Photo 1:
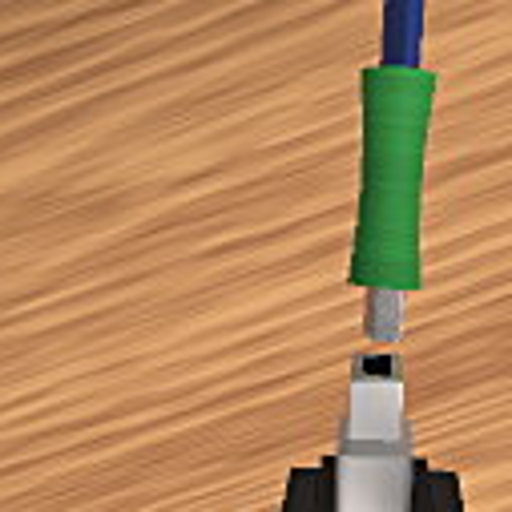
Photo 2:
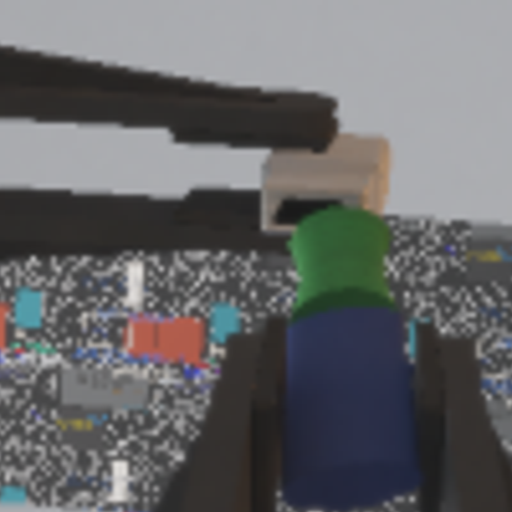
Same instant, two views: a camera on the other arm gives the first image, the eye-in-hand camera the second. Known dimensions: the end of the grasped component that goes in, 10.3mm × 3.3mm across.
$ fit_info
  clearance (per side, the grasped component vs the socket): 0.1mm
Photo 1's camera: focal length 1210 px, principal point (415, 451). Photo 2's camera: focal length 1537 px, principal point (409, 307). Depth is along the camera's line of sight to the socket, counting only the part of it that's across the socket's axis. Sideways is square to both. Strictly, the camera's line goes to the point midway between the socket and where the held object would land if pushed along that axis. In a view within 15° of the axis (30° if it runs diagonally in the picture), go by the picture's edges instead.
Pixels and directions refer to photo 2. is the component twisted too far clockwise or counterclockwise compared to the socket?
counterclockwise

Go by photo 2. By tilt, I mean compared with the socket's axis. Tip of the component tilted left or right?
Left

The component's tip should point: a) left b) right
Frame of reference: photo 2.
b

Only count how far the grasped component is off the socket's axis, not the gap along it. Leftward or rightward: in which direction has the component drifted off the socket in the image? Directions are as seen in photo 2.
Rightward

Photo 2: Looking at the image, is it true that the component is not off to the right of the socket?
No
